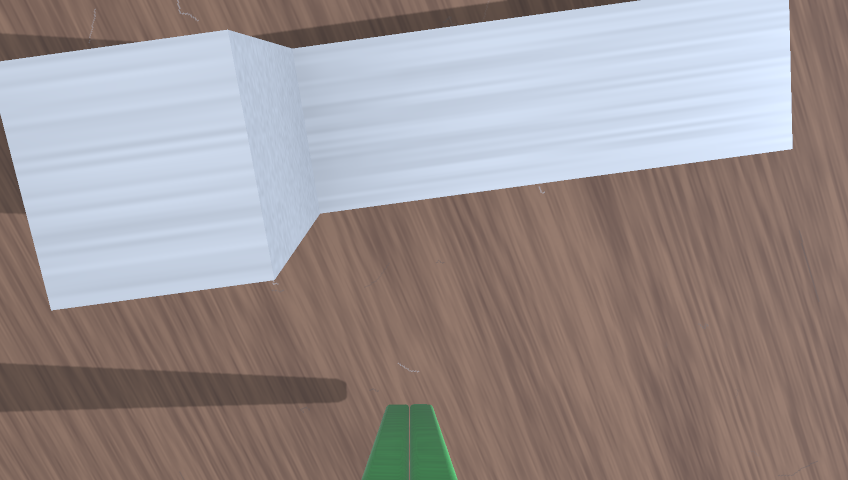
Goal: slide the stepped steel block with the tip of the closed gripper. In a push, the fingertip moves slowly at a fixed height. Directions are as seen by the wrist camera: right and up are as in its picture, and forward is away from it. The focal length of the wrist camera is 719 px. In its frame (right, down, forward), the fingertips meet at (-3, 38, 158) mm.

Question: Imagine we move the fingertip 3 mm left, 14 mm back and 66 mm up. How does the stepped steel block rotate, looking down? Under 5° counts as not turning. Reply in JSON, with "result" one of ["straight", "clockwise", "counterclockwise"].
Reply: {"result": "counterclockwise"}

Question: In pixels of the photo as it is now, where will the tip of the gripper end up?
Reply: (393, 102)

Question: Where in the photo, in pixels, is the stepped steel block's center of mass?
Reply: (362, 127)

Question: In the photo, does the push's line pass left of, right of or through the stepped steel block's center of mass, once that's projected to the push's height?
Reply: Right of it
